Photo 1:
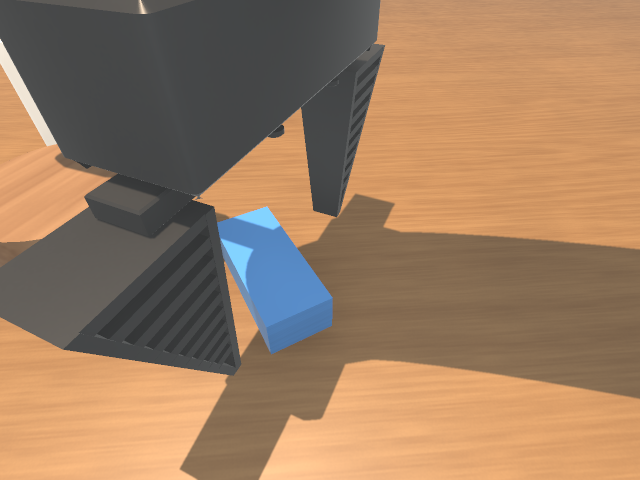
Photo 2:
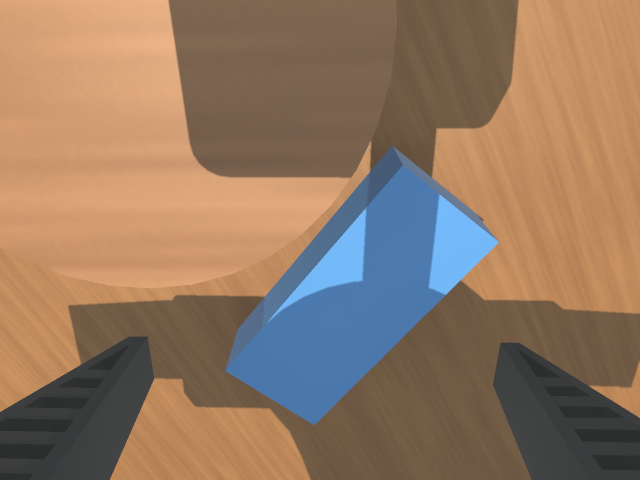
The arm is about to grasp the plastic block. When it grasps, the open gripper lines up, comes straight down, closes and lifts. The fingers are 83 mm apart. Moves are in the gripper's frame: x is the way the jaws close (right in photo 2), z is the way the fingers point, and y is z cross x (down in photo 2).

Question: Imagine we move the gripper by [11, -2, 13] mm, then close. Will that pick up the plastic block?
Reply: Yes.

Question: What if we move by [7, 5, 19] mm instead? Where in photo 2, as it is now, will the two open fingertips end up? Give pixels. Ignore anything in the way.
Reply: [199, 332] and [497, 337]
